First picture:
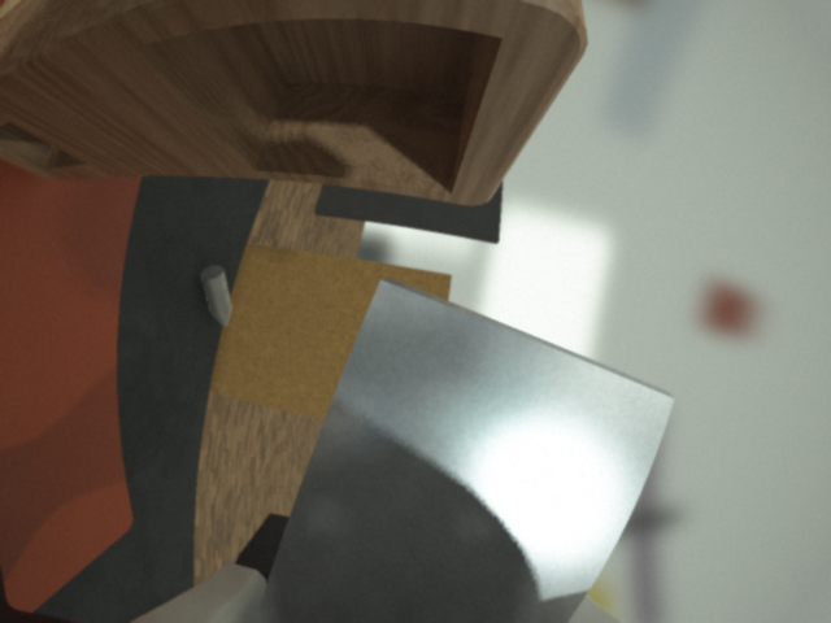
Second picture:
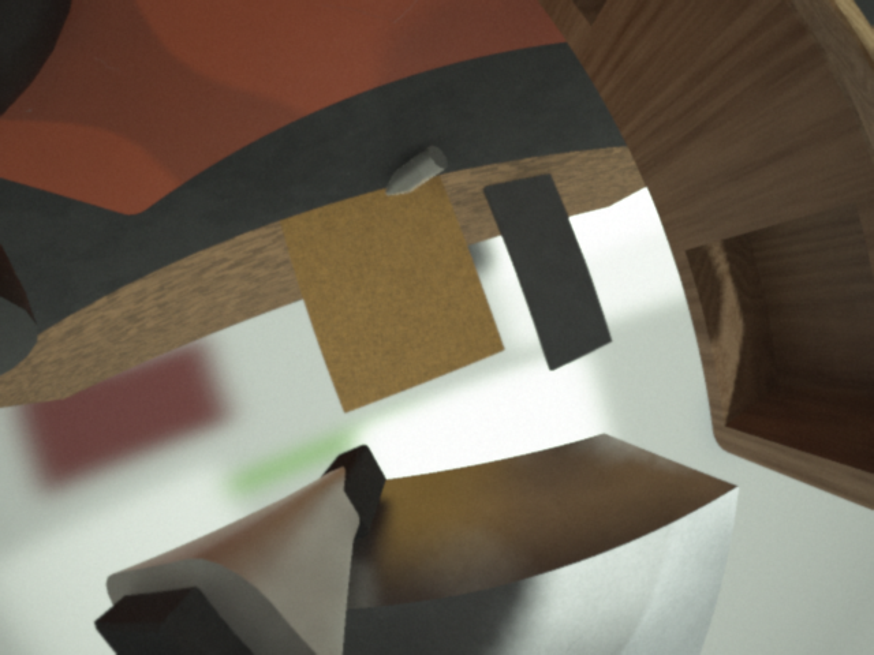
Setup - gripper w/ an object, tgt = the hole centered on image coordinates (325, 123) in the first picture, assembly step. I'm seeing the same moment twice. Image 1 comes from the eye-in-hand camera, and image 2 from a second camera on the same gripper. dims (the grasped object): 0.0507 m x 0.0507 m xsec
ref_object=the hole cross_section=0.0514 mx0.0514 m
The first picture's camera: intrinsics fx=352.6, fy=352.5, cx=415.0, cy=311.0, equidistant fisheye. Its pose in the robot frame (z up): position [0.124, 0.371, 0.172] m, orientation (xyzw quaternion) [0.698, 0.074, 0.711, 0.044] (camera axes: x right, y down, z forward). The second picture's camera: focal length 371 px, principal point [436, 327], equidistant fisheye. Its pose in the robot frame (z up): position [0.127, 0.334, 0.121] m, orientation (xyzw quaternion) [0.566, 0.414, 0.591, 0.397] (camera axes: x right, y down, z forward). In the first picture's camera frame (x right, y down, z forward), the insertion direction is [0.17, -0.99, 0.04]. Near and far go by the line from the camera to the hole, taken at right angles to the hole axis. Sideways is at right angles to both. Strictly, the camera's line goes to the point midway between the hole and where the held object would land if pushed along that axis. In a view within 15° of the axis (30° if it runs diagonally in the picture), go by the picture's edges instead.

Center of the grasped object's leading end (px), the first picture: [504, 347]
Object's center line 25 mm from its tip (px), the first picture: [461, 458]
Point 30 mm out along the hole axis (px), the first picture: [284, 286]
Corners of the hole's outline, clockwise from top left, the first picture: [137, 46], [502, 38], [451, 194], [255, 170]
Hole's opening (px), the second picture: [783, 346]
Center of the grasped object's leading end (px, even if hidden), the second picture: [656, 542]
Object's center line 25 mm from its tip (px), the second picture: [571, 577]
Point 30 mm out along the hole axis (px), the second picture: [696, 408]
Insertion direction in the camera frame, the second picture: [0.94, -0.34, 0.04]
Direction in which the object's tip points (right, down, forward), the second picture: [0.98, -0.14, 0.12]
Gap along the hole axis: 34 mm
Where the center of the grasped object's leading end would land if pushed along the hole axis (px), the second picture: [746, 479]
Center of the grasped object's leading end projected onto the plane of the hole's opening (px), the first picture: [524, 194]
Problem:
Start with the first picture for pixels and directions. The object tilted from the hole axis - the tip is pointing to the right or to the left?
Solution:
Right
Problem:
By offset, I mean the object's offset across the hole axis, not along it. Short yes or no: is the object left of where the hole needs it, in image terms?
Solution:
No
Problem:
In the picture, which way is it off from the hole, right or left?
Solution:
right
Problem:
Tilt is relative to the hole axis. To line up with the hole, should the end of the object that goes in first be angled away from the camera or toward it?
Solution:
toward
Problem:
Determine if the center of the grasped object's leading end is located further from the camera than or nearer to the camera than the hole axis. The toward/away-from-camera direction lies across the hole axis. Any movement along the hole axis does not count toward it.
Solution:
Further
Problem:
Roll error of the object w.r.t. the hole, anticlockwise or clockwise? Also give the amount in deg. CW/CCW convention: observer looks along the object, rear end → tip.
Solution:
1.2° anticlockwise
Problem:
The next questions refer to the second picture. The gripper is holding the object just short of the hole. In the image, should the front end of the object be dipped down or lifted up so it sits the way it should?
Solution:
up
